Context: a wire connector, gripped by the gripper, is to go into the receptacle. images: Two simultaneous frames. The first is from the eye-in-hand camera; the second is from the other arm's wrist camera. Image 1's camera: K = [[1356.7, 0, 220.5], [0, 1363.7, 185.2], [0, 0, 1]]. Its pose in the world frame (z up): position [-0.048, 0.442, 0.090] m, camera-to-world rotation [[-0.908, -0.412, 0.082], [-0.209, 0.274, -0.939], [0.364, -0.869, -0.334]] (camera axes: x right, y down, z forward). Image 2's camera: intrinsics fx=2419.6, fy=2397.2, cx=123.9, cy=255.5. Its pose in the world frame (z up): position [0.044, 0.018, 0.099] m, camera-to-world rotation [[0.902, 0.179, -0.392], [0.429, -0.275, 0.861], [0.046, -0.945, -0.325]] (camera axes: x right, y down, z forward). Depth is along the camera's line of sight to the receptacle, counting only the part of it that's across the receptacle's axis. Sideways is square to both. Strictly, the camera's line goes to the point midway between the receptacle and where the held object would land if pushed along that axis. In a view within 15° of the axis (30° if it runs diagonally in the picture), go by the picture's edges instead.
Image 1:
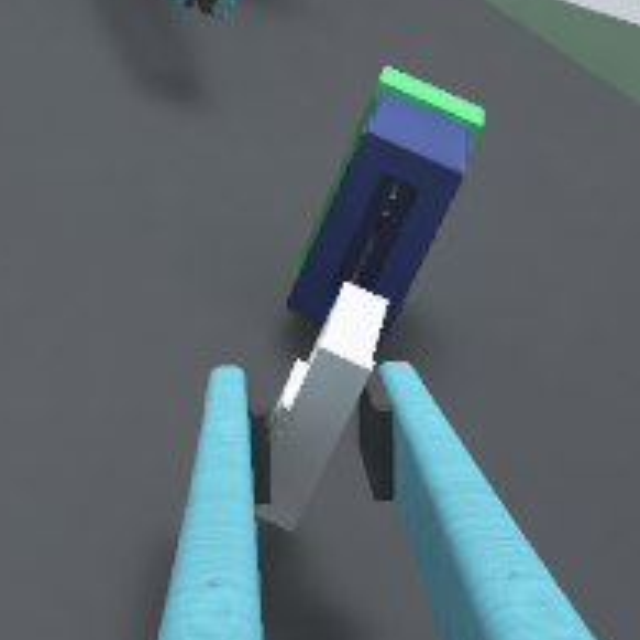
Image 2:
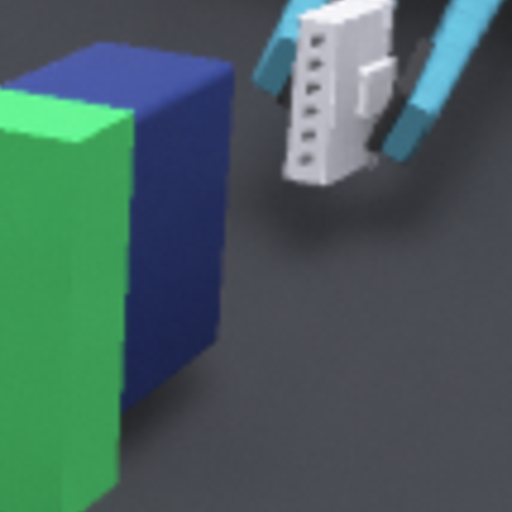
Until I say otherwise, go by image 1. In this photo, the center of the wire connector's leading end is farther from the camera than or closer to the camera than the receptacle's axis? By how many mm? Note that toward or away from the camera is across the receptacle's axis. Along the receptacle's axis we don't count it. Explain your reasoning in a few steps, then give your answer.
Image 1: leading end at (332, 361), receptacle at (372, 242)
Image 2: leading end at (311, 101), receptacle at (157, 194)
Let g be the gap along the axis, d the offset away from image 1's camera, and s the offset to the right in image 1
s ≈ 0.0 mm
In image 1 it looks 15.1 mm out along the axis: 0.33 g + 0.94 d = 15.1
In image 2 it looks 22.3 mm out along the axis: 0.49 g - 0.61 d - 0.63 s = 22.3
Solving: g = 45.6 mm, d = 0.1 mm
Final answer: farther, 0.1 mm
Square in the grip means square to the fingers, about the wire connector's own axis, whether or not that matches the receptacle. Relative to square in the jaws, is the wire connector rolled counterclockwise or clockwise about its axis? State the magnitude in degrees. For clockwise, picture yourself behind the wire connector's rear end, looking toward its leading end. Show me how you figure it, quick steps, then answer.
Across its leading end, its midline runs from (311, 352) to (353, 371)
Square in the fingers, that would run from (310, 359) to (355, 363)
So it's rolled about 23° clockwise
Final answer: clockwise, 23°
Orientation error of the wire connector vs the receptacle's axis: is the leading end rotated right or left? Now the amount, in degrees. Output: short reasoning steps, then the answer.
Leading end at (332, 361)
10 mm back along its center line: (319, 401)
If it were straight, that would be at (321, 396)
The difference has a component of 0.3 px left
At about 8.83 px/mm, that's 0.3 / 8.83 = 0.0 mm
Its rear end leans asin(0.0 / 10) = 0° that way
Final answer: 0°
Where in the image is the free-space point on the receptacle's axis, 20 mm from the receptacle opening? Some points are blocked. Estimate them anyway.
(357, 287)
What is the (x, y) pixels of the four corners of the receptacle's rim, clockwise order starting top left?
(382, 171), (420, 188), (362, 310), (326, 293)
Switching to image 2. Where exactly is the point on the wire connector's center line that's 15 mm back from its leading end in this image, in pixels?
(353, 83)
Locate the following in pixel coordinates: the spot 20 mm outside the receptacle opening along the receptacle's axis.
(230, 150)
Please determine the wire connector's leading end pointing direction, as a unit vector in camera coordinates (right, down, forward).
[-0.42, 0.21, -0.88]
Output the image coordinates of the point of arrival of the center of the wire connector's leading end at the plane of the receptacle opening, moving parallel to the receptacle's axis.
(157, 194)
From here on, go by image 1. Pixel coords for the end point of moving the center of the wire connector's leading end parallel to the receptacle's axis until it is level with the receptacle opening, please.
(372, 242)
